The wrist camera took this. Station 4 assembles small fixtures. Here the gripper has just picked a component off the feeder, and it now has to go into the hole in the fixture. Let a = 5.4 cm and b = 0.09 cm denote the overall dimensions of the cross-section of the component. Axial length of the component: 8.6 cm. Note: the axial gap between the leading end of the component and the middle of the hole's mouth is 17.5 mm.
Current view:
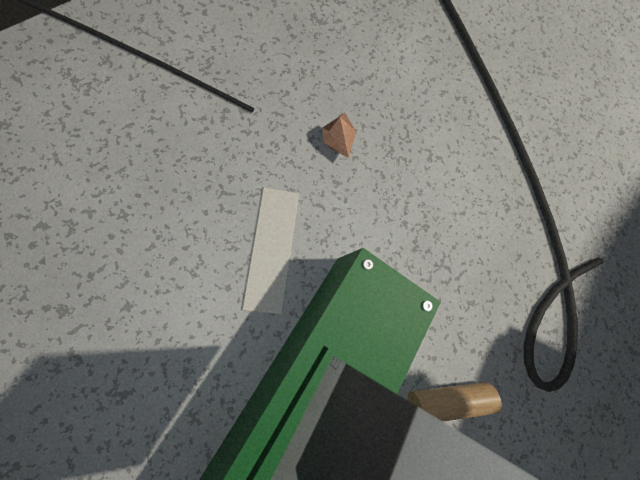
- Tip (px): (294, 436)
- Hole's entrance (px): (287, 413)
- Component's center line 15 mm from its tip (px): (299, 458)
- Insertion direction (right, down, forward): [-0.20, 0.21, 0.96]
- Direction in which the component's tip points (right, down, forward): [-0.17, 0.27, 0.95]
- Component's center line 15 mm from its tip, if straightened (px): (301, 461)
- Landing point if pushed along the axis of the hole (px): (288, 414)
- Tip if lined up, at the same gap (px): (293, 435)

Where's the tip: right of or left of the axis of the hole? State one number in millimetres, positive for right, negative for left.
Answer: 0

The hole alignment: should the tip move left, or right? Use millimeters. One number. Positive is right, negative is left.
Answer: 0

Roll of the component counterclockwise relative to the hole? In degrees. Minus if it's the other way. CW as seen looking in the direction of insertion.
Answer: 2

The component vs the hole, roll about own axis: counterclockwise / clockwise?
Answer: Counterclockwise

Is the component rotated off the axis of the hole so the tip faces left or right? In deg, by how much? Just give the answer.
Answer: 1° right

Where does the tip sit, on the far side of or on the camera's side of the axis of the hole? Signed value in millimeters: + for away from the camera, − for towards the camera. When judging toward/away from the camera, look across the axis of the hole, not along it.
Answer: 0

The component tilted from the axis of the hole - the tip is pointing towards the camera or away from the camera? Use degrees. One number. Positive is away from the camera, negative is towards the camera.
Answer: 4

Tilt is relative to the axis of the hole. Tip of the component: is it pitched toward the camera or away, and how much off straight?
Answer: Away, 4°
